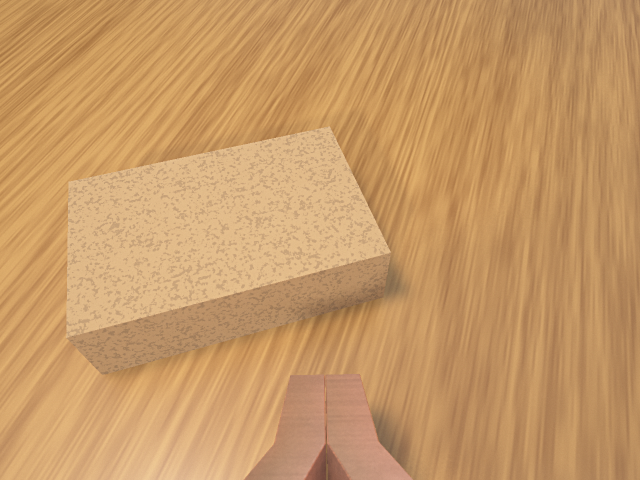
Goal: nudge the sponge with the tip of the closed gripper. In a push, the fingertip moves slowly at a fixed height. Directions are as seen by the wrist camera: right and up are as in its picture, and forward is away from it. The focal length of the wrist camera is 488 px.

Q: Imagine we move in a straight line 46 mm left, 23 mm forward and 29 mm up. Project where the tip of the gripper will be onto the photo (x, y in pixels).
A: [179, 289]

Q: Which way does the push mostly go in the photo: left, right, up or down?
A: left

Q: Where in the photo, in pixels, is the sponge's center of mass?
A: [226, 239]

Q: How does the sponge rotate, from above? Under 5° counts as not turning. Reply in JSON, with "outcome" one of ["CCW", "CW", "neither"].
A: {"outcome": "CW"}
